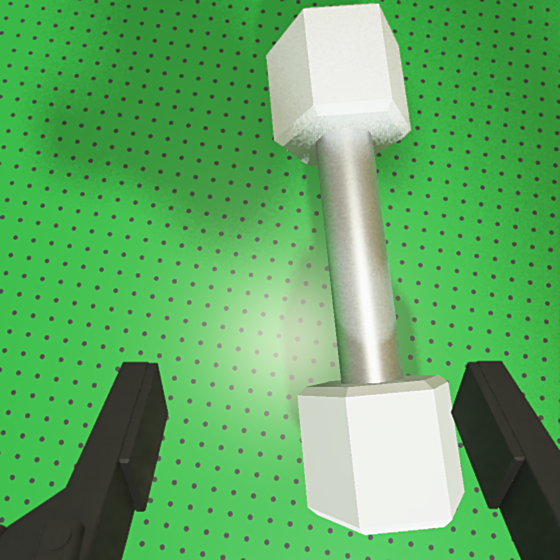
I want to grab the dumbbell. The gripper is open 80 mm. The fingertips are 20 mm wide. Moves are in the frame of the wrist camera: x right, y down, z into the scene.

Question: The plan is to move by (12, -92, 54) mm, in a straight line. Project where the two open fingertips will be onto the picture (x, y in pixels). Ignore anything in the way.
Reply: (230, 120) and (433, 120)

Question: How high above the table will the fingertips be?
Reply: 41 mm

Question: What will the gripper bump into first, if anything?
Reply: Nothing

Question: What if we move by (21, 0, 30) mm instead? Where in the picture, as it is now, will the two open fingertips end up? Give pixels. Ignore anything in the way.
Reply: (248, 367) and (484, 366)

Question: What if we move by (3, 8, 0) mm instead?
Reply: (175, 416) and (469, 415)

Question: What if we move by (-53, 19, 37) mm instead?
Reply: (41, 416) and (267, 415)

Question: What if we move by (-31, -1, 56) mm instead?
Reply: (121, 352) and (324, 351)

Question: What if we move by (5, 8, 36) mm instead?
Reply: (205, 385) and (433, 384)

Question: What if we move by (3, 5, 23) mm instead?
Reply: (193, 385) and (440, 384)

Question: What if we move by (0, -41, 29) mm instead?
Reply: (186, 245) and (424, 245)

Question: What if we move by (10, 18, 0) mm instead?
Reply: (201, 453) and (495, 452)
